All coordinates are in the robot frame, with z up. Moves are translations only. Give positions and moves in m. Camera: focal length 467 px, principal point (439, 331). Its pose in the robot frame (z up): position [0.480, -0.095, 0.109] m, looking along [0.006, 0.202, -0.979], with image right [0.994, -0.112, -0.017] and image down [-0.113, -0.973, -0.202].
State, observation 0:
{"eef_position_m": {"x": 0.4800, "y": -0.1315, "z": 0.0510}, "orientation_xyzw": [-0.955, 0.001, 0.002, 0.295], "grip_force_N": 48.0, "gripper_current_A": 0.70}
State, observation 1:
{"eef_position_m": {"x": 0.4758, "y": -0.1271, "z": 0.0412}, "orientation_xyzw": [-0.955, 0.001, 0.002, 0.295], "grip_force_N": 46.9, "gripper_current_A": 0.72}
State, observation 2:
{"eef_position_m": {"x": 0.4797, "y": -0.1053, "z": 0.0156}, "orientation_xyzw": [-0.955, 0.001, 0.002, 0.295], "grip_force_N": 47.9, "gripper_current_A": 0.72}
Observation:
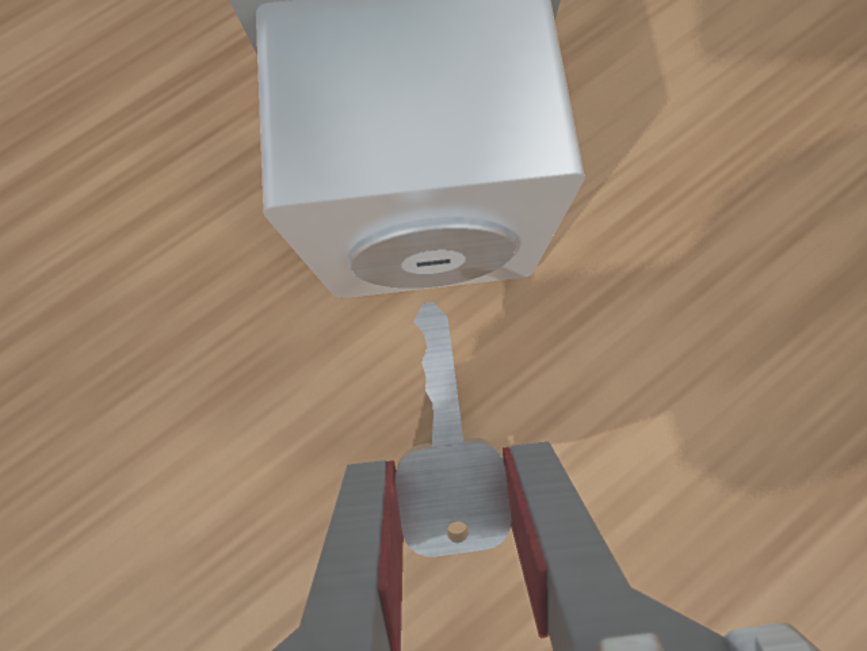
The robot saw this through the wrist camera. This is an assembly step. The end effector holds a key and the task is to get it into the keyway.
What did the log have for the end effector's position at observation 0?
{"x": 0.4800, "y": -0.1315, "z": 0.0510}
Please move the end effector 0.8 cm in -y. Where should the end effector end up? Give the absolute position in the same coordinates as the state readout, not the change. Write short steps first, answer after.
Now at {"x": 0.4797, "y": -0.1053, "z": 0.0156}
Move by {"x": 0.0000, "y": -0.0080, "z": 0.0000}
x: 0.4797 + 0.0000 = 0.4797
y: -0.1053 - 0.0080 = -0.1133
z: 0.0156 + 0.0000 = 0.0156
Answer: {"x": 0.4797, "y": -0.1133, "z": 0.0156}
